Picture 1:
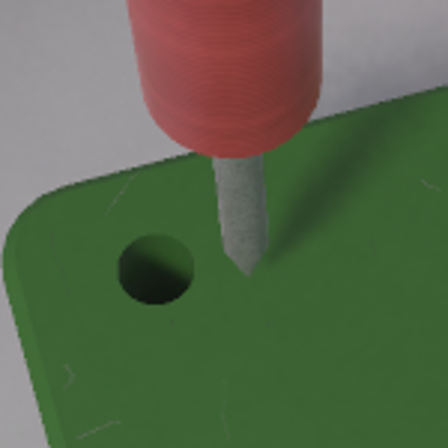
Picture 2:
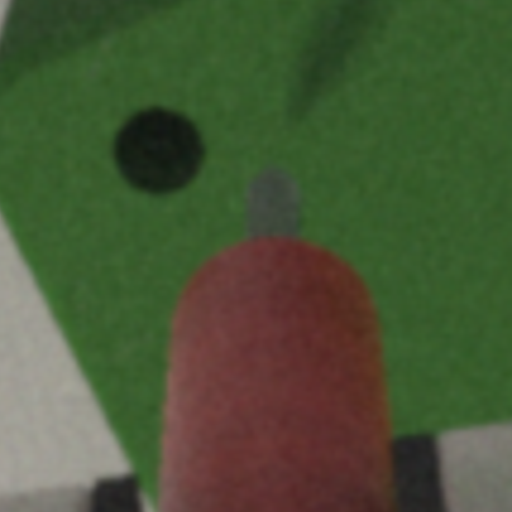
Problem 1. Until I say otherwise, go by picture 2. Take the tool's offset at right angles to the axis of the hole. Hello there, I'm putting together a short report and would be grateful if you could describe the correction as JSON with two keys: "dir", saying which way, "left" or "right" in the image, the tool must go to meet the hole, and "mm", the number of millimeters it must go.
{"dir": "left", "mm": 6.5}
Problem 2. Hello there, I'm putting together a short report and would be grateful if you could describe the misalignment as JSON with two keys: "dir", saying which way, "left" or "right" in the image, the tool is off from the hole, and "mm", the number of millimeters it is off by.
{"dir": "right", "mm": 6.5}
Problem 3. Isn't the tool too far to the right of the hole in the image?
Yes
